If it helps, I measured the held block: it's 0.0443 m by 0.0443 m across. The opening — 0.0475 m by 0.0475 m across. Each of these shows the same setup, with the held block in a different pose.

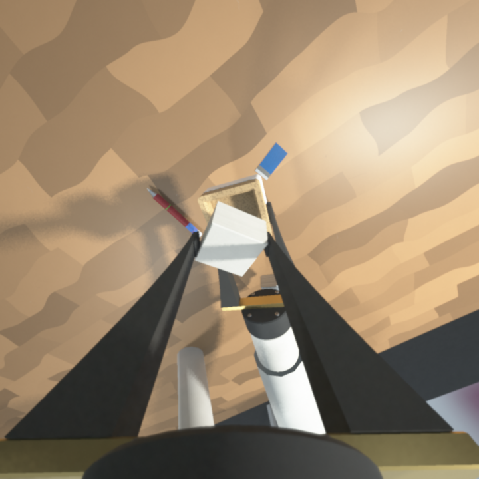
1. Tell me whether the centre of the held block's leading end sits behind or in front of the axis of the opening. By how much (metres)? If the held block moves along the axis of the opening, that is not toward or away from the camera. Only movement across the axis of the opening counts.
0.0001 m behind
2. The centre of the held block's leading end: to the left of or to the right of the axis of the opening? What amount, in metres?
0.0001 m right
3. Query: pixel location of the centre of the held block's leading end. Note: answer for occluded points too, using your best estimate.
(232, 229)
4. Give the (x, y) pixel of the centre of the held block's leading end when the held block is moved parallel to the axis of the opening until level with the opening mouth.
(235, 219)
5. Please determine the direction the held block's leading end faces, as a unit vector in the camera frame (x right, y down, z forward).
[0.08, -0.66, 0.75]

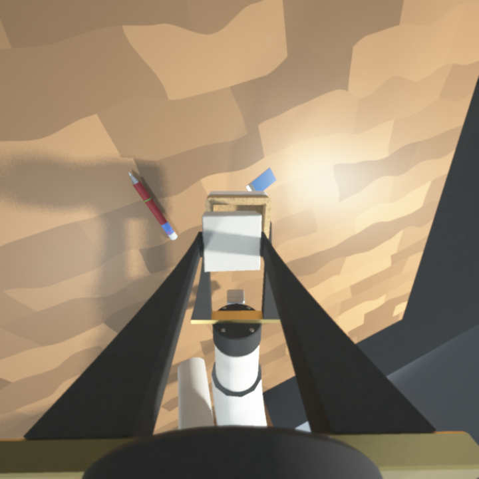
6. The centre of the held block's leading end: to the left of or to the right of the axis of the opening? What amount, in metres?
0.0078 m left
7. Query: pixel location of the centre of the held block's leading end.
(230, 235)
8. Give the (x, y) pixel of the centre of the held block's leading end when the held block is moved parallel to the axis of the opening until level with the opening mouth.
(230, 229)
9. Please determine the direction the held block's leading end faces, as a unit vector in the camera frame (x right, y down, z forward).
[-0.07, -0.25, 0.97]
